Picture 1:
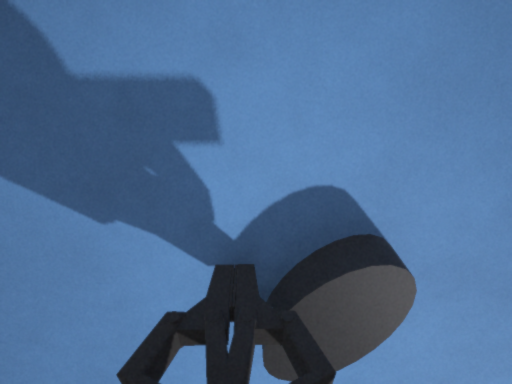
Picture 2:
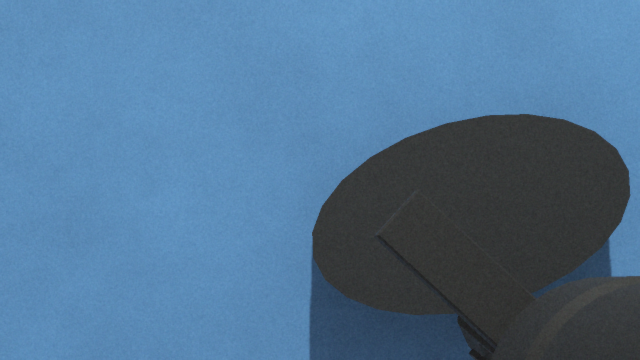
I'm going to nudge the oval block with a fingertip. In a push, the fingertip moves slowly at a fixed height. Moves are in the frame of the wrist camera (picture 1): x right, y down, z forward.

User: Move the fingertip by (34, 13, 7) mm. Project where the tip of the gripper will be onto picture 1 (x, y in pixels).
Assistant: (303, 294)

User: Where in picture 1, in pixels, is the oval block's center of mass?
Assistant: (327, 312)

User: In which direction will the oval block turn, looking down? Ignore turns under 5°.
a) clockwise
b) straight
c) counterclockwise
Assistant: b
